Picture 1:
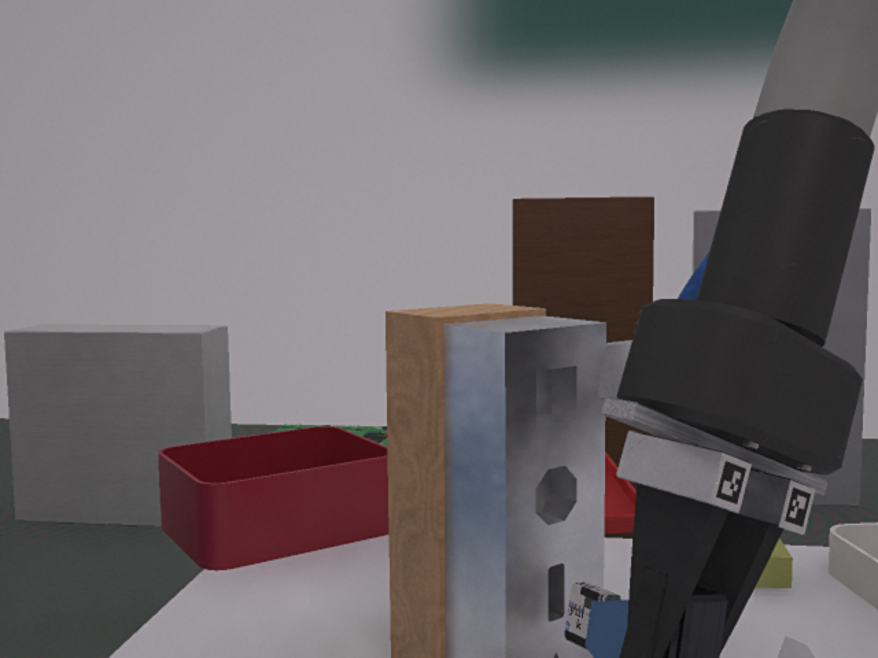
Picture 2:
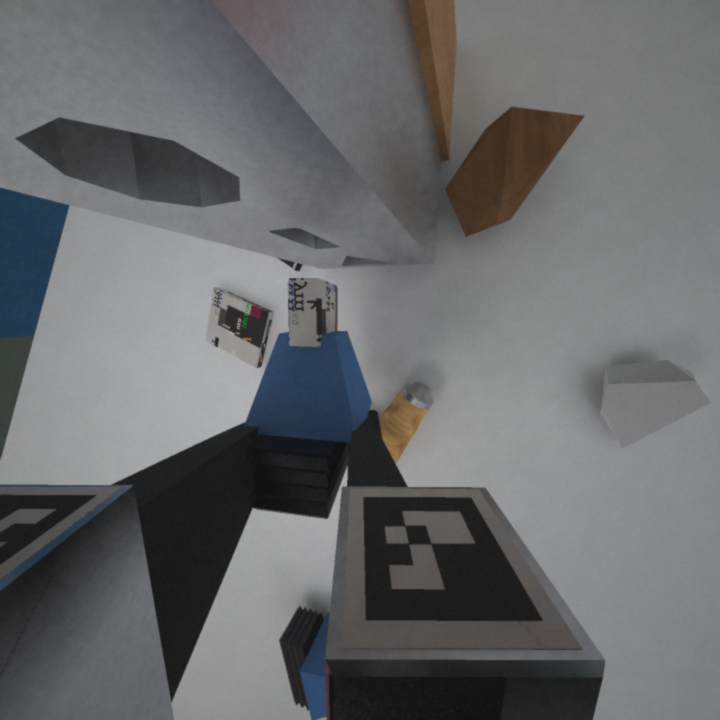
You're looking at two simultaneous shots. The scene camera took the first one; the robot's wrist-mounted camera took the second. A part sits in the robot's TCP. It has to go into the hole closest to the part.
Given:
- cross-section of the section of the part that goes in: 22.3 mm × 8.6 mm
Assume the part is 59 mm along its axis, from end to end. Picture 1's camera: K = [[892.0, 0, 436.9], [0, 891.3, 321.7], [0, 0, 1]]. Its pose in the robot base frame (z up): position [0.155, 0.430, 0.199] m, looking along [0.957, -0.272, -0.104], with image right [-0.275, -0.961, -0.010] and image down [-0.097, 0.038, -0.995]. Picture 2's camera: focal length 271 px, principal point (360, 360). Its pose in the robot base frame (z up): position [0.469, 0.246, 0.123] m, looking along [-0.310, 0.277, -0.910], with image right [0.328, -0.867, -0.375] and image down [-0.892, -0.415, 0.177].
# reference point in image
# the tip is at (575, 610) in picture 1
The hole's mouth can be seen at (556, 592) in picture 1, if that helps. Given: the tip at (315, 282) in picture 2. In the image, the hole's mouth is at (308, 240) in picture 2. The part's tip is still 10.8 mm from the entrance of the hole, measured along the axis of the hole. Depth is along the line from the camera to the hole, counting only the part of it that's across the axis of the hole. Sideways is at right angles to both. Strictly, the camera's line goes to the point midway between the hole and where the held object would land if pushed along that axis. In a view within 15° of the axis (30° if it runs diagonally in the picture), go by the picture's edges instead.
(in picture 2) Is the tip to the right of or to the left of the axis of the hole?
right
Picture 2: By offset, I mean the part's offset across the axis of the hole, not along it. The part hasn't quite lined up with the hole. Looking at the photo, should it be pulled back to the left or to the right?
It should be pulled back to the left.
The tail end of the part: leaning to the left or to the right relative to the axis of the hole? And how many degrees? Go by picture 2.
1 degree left
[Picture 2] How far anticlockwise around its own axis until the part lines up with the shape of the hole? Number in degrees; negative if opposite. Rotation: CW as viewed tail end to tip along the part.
13
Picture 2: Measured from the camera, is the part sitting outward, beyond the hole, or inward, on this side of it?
Outward
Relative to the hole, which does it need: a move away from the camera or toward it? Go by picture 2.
toward
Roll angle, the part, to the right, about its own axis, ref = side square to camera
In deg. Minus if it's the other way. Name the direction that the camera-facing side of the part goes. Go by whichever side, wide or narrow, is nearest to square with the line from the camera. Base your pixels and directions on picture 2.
-18
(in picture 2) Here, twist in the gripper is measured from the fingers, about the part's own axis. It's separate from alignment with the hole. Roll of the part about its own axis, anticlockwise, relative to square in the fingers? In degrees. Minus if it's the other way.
9
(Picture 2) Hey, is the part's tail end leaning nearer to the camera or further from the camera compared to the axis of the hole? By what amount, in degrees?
1 degree nearer
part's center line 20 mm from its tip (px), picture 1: (614, 627)
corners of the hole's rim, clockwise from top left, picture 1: (547, 567), (564, 562), (564, 616), (547, 622)
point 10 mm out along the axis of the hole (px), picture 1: (574, 600)
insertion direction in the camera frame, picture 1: [-0.59, -0.08, 0.80]
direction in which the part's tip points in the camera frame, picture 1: [-0.59, -0.06, 0.81]
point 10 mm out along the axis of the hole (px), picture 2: (309, 278)
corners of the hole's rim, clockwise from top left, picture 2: (266, 231), (298, 227), (341, 247), (315, 249)
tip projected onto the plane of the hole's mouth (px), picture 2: (314, 242)
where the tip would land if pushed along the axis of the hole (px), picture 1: (555, 600)
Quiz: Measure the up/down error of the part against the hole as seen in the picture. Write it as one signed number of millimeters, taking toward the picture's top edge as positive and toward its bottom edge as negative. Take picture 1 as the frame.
-3.0 mm
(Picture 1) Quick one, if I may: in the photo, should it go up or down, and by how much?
Up, 3.0 mm
